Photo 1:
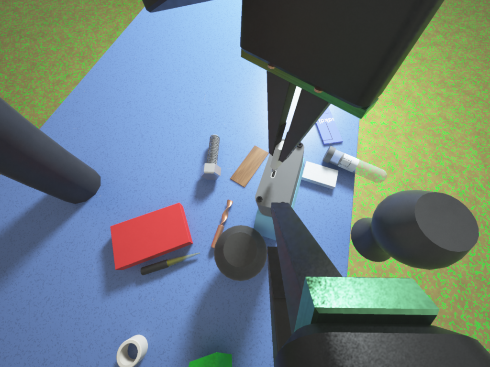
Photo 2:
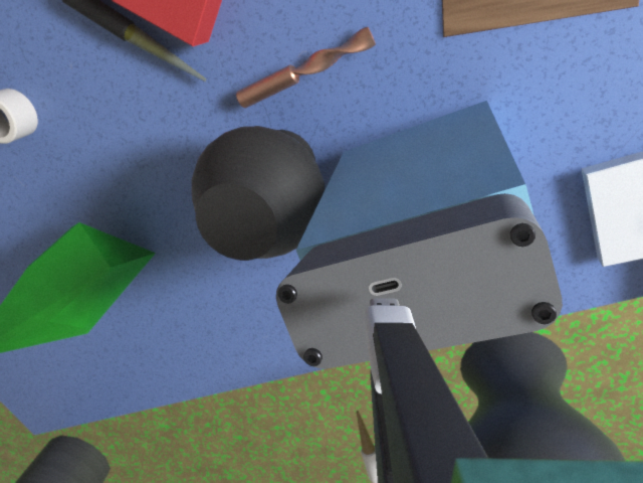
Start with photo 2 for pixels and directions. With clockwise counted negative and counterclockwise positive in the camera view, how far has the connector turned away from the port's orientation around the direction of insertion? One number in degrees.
-23.0°
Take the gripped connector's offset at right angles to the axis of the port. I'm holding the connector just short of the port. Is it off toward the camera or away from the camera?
It's off away from the camera.
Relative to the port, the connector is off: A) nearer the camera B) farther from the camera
B
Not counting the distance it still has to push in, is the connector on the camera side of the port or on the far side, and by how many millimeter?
On the far side, 0.8 mm.
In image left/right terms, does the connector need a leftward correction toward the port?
Yes
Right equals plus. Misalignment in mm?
1.2 mm
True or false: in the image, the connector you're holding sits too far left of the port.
False
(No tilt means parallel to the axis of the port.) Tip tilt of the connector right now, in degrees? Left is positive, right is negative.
+16.8°
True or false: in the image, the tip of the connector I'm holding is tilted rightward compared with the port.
False
